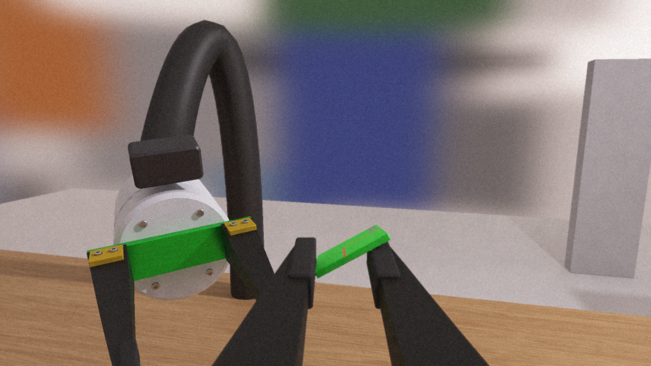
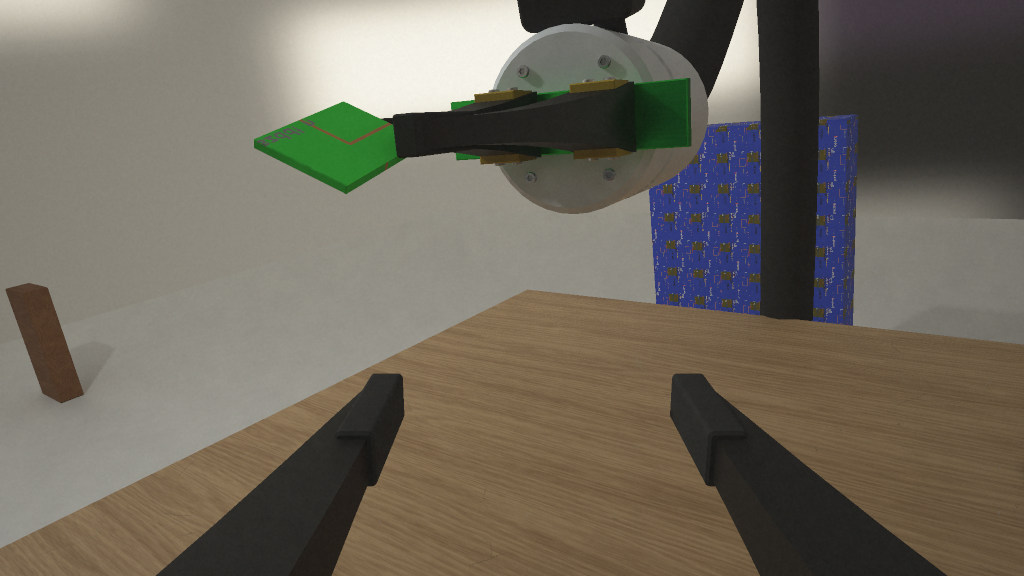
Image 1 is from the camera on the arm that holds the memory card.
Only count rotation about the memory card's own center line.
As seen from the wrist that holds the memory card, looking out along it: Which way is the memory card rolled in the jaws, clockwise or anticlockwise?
Anticlockwise
